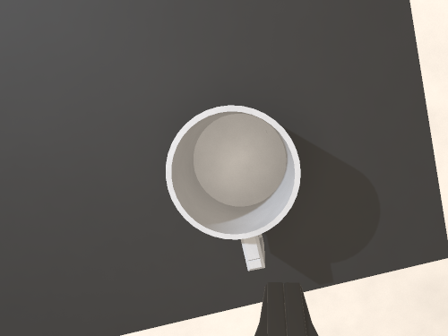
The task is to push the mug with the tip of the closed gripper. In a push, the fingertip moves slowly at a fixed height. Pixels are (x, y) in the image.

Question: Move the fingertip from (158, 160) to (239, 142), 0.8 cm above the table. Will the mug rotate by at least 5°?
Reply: Yes
